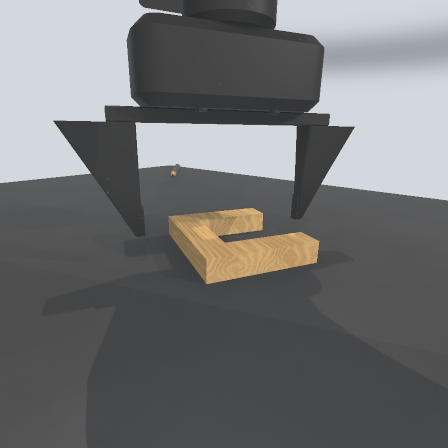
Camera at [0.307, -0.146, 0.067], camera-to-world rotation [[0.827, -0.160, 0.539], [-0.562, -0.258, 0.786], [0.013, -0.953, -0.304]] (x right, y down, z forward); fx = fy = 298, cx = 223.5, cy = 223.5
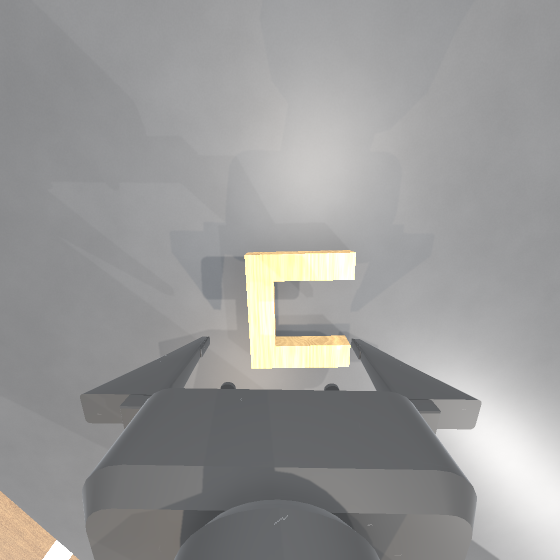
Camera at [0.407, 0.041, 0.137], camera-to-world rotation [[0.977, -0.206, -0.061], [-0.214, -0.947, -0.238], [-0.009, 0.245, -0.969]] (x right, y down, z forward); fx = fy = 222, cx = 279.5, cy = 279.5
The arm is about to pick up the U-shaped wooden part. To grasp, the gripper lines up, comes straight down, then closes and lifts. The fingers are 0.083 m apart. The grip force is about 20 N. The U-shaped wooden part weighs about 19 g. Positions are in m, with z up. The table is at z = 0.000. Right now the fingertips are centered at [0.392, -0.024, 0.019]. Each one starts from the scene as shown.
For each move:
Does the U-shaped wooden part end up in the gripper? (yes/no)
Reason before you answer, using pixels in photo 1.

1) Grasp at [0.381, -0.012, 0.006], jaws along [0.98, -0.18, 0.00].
Open fingertips: [118, 256] and [262, 235]
Their height above the table: 0.006 m
Way in: clear.
The fingers overlap it by 0.006 m from their tips.
Width at the pads: 0.015 m
Once gripped, the pads press on it head-on.
Weight: about 19 g
Center of mass: [225, 238], 0.018 m horizontally from the middle of where it's gripped
The pads can hold that.
Answer: yes

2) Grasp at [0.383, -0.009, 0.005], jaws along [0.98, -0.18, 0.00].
Open fingertips: [119, 255] and [261, 235]
Their height above the table: 0.005 m
Way in: clear.
The fingers overlap it by 0.007 m from their tips.
Width at the pads: 0.015 m
Once gripped, the pads press on it head-on.
Weight: about 19 g
Center of mass: [225, 238], 0.018 m horizontally from the middle of where it's gripped
The pads can hold that.
Answer: yes

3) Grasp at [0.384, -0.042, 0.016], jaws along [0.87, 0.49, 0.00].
Open fingertips: [183, 281] and [262, 220]
Their height above the table: 0.016 m
Way in: clear.
Between the pads: nothing. They close 0.004 m short of it.
Answer: no
